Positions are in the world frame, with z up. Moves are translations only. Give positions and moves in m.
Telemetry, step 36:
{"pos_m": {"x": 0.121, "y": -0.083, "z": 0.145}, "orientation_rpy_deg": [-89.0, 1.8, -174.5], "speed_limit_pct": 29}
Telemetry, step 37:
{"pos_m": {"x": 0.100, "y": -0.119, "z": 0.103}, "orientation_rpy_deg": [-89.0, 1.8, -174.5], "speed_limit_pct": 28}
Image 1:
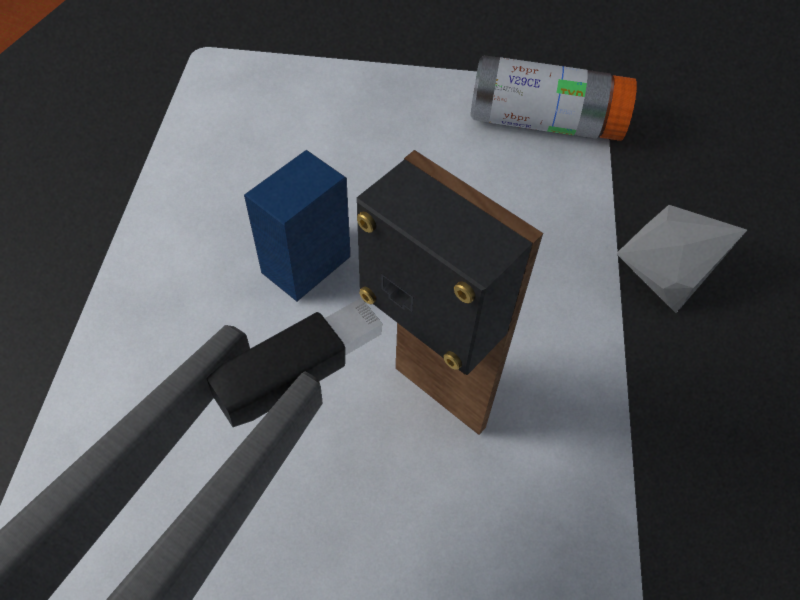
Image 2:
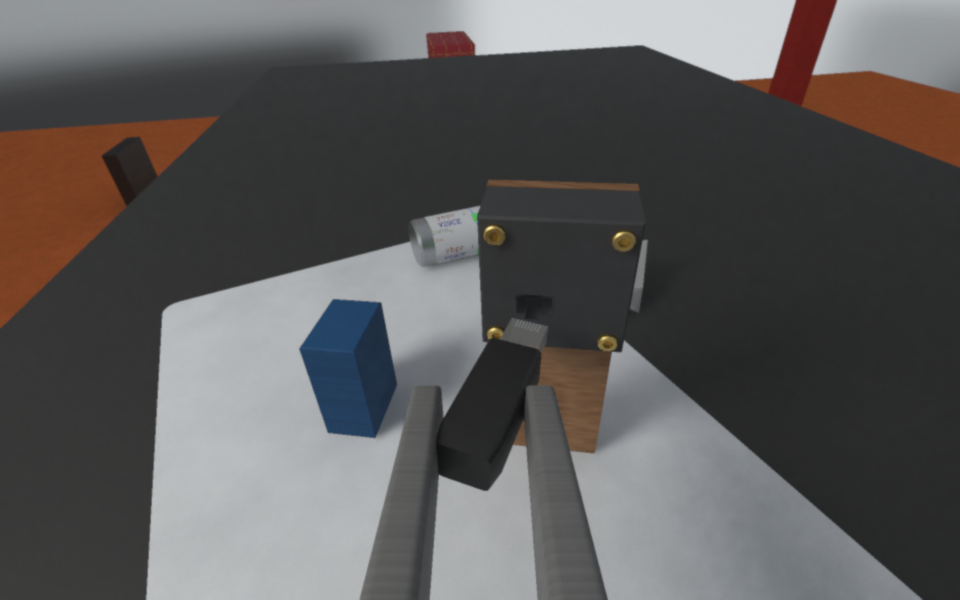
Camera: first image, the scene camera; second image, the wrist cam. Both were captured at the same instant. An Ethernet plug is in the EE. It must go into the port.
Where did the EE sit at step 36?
{"x": 0.121, "y": -0.083, "z": 0.145}
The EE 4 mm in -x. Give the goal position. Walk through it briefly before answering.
Now at {"x": 0.100, "y": -0.119, "z": 0.103}
Move by {"x": -0.004, "y": 0.000, "z": 0.000}
x: 0.100 - 0.004 = 0.096
y: -0.119 + 0.000 = -0.119
z: 0.103 + 0.000 = 0.103
Answer: {"x": 0.096, "y": -0.119, "z": 0.103}
